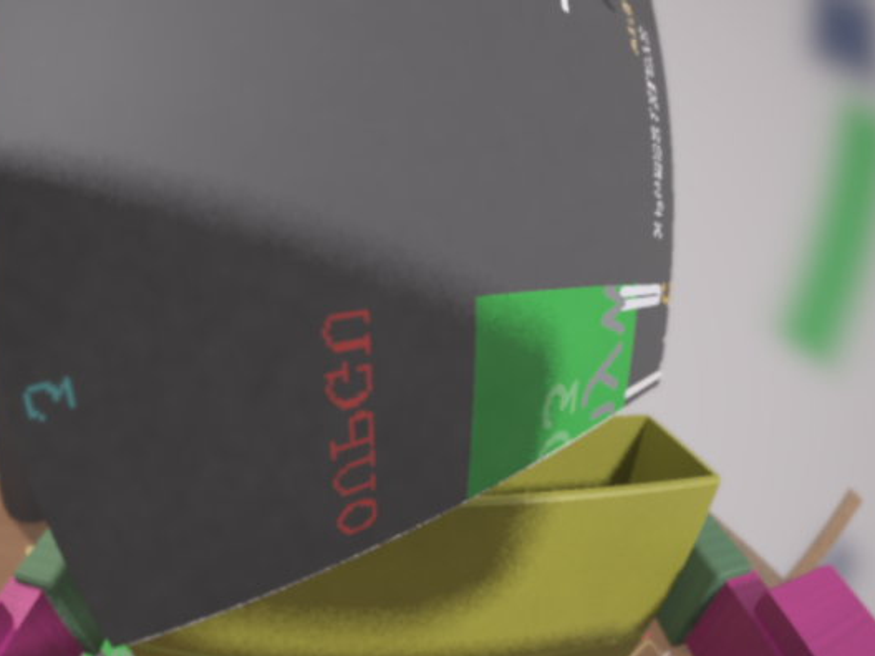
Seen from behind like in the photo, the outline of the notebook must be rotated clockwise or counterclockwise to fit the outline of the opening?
clockwise

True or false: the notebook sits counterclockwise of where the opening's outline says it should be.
True.

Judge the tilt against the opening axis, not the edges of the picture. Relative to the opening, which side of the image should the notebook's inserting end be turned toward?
Left

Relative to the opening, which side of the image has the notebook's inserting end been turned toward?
Right

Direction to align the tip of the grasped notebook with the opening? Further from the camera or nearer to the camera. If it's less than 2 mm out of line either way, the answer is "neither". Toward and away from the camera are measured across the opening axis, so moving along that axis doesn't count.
further

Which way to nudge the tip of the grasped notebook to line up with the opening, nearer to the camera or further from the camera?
further

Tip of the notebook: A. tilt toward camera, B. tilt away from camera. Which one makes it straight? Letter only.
B

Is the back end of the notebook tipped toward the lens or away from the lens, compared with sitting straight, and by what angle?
Away from the lens, 2°

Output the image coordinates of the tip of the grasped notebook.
(483, 451)

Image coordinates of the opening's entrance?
(390, 453)

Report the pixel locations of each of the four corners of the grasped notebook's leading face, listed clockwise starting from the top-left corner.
(105, 553), (596, 374), (652, 390), (123, 647)

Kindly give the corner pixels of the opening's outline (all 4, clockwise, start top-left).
(53, 480), (118, 418), (647, 416), (714, 475)

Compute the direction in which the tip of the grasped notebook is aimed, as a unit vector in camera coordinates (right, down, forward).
[0.03, 0.94, 0.34]

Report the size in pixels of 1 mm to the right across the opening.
8.3

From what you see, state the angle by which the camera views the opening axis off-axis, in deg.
60 degrees

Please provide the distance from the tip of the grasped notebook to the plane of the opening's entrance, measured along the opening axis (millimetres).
2 mm

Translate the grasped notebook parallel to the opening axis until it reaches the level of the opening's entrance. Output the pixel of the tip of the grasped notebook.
(480, 470)

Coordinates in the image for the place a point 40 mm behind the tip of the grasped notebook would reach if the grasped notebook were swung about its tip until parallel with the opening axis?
(502, 70)

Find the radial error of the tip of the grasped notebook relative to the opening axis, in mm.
11 mm
